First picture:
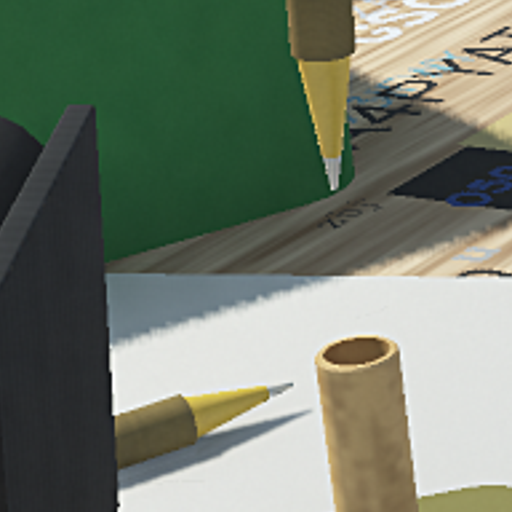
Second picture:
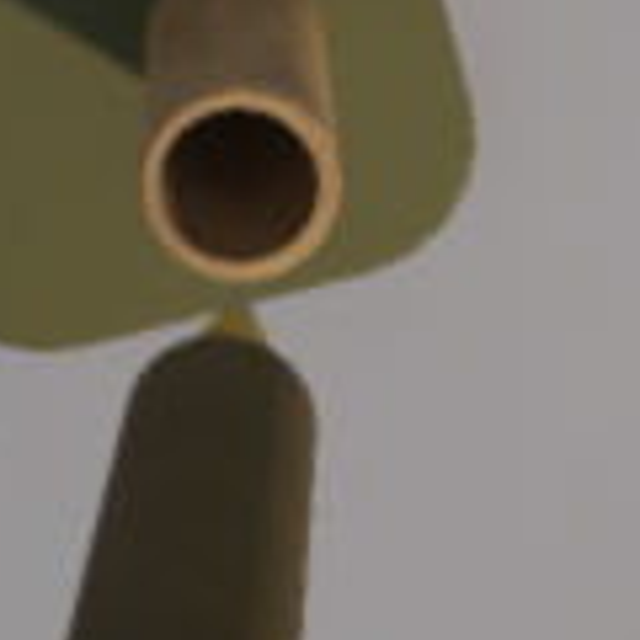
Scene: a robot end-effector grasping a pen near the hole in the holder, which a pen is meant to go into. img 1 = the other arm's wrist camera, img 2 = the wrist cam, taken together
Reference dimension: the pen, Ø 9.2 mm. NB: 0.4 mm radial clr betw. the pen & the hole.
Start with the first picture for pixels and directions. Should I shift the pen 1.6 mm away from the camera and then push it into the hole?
Not yet. Tilt the pen's back end 2° left and 4° away from the camera, pivoting on its leading end. Then make that move, and guide it straight in.
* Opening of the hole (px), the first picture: (356, 351)
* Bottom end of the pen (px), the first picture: (334, 188)
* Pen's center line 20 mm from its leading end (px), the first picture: (324, 57)
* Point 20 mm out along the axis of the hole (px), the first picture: (340, 224)
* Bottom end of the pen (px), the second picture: (240, 303)
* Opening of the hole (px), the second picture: (238, 185)
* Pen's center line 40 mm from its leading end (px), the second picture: (196, 571)
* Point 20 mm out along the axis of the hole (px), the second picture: (240, 294)
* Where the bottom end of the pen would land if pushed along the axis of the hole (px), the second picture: (237, 160)
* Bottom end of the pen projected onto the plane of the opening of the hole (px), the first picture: (355, 356)
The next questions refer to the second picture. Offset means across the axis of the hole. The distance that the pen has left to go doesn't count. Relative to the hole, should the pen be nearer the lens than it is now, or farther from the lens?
Farther
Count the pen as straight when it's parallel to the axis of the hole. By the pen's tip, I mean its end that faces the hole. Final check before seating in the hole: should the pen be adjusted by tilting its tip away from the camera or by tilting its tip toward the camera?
It should be adjusted by tilting its tip 3° toward the camera.
